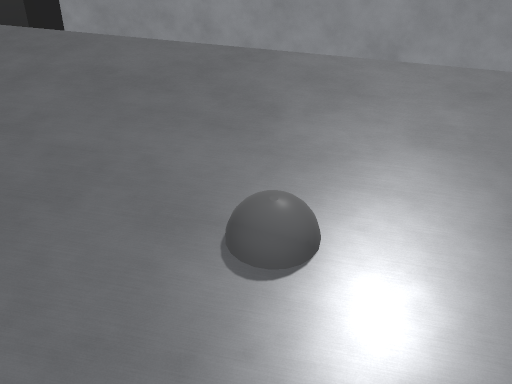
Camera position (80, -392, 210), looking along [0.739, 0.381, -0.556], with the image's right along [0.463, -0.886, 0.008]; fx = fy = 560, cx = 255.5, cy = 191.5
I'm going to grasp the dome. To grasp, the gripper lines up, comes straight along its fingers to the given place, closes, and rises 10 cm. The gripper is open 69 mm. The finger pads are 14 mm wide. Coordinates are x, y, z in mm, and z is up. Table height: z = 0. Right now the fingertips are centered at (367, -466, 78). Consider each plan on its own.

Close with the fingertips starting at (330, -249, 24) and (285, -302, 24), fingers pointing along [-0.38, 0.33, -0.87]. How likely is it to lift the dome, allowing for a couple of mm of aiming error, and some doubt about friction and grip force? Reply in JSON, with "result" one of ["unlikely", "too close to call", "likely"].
{"result": "unlikely"}

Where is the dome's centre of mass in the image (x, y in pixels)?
(273, 223)

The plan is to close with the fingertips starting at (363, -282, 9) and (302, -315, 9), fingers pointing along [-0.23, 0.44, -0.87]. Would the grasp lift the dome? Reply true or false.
false
